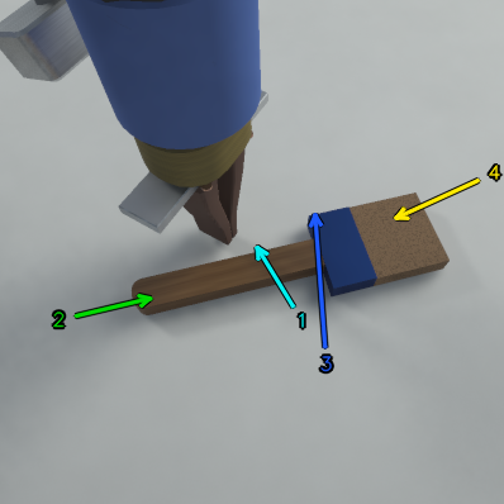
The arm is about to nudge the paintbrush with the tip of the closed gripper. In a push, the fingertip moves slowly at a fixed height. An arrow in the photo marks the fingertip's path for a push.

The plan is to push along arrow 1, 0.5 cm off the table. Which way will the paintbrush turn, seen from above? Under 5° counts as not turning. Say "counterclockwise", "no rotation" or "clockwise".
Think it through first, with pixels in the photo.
The push goes from (293, 306) to (257, 247).
In the photo, it goes mostly up.
The center of mass is at (319, 255).
The push's line passes left of the center of mass.
Pushing up, left of the center of mass, turns it clockwise.
Answer: clockwise
